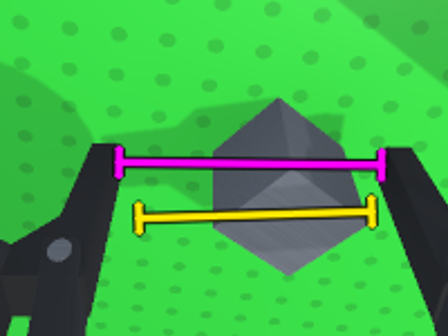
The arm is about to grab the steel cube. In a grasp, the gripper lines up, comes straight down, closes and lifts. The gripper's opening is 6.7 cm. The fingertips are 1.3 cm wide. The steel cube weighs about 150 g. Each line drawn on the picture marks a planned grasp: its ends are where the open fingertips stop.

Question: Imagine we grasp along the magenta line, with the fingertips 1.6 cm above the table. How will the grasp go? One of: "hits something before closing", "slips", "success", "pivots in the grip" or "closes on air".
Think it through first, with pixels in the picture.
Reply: Open fingertips: (119, 162) and (381, 165)
Way in: clear.
The fingers overlap it by 1.1 cm from their tips.
They meet a corner or a slope.
That's too steep for friction to hold.
Answer: slips
